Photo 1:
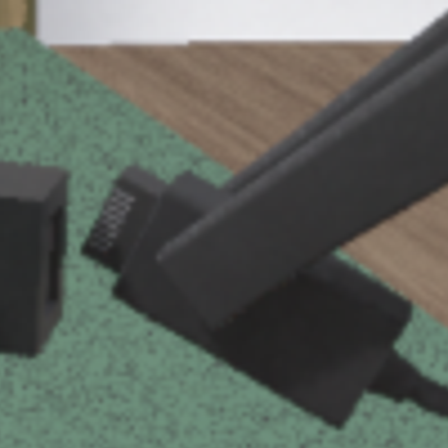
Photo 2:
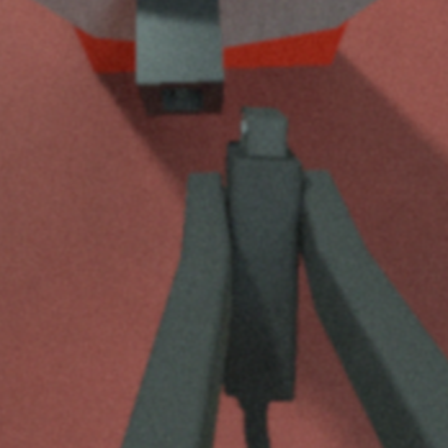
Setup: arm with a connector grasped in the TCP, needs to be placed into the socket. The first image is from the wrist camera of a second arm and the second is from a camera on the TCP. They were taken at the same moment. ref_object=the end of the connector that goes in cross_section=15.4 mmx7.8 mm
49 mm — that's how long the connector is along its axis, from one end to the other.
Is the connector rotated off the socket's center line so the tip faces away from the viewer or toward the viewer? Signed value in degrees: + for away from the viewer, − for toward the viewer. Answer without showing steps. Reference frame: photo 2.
-22
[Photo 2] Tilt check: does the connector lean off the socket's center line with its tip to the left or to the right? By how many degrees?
6° right
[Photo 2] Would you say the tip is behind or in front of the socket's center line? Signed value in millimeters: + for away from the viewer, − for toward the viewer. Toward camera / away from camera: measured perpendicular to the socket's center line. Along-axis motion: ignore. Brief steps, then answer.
Photo 2: tip at (263, 112), socket at (182, 99)
Photo 1: tip at (105, 207), socket at (53, 262)
Let g be the gap along the axis, d the offset away from photo 2's camera, and s the offset to the right in photo 2
s ≈ 16.2 mm
In photo 2 it looks 2.9 mm out along the axis: 0.96 g + 0.27 d - 0.01 s = 2.9
In photo 1 it looks -9.5 mm across the axis (down is positive): 0.93 d - 0.38 s = -9.5
Solving: g = 4.2 mm, d = -3.6 mm
Answer: -3.6
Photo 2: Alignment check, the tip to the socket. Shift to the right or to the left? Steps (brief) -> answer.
Tip at (263, 112), socket at (182, 99)
Gap along the axis ≈ 4.3 mm
Pushed straight in, it lands at (261, 91)
Its miss has a component of 79.5 px to the right
Scale that way ≈ 4.92 px/mm
Offset = 79.5 / 4.92 = 16.2 mm
Answer: Left
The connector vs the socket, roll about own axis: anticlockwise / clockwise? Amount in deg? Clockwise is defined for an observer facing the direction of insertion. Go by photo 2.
2° clockwise
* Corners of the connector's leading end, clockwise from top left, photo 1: (120, 171), (133, 160), (92, 242), (77, 254)
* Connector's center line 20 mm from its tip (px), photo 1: (216, 272)
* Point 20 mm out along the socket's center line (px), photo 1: (186, 278)
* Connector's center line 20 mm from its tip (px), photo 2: (259, 216)
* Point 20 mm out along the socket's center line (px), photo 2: (186, 200)
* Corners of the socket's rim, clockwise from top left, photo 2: (159, 89), (202, 87), (203, 109), (164, 110)
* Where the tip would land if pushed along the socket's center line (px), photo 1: (79, 204)
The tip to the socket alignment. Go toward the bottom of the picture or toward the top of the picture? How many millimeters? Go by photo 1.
9.2 mm down
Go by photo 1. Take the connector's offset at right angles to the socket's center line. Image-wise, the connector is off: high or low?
High
